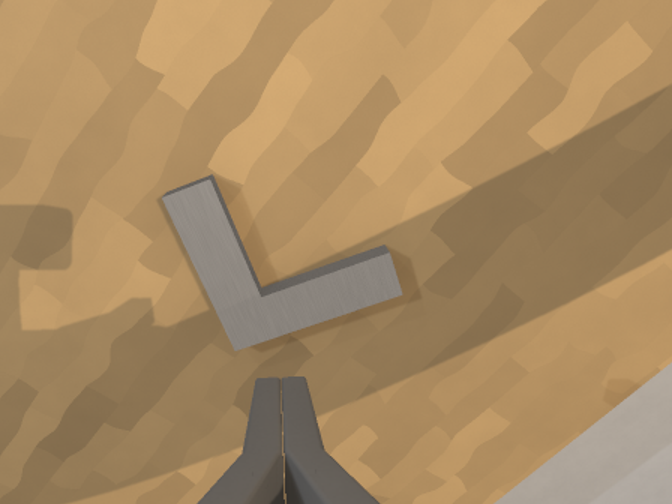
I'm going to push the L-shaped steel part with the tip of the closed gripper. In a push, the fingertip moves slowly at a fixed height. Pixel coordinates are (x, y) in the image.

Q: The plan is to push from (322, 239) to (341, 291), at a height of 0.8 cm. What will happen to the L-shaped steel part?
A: It slides, and turns clockwise by about 20° (seen from above).
